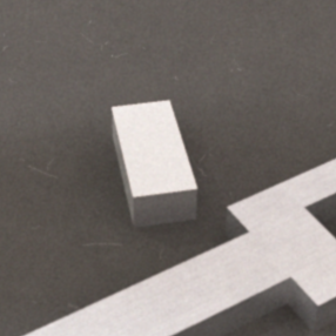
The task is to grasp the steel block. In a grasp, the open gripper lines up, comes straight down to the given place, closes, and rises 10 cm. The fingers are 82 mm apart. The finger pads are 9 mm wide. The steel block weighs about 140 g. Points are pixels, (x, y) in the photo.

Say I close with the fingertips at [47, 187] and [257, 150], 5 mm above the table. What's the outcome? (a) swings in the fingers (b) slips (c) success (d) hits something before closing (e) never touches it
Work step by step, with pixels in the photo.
Way in: clear.
The fingers overlap it by 10 mm from their tips.
Width at the pads: 22 mm
Once gripped, the pads press on it head-on.
Weight: about 140 g
Center of mass: [152, 161], 1 mm horizontally from the middle of where it's gripped
The pads can hold that.
Answer: c
